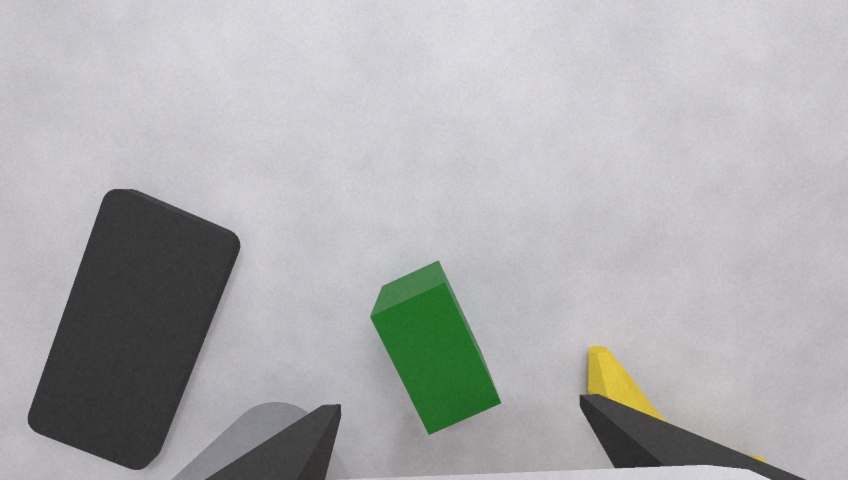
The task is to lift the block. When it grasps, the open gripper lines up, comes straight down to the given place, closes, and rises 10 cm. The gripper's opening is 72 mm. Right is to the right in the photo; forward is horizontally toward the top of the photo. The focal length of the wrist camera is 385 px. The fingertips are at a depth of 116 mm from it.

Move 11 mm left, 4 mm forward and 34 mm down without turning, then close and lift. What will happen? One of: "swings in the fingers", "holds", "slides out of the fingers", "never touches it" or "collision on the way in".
never touches it

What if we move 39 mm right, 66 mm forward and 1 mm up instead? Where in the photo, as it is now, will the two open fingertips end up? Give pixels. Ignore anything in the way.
[472, 186] and [729, 177]

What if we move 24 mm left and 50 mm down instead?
[308, 345] and [477, 338]
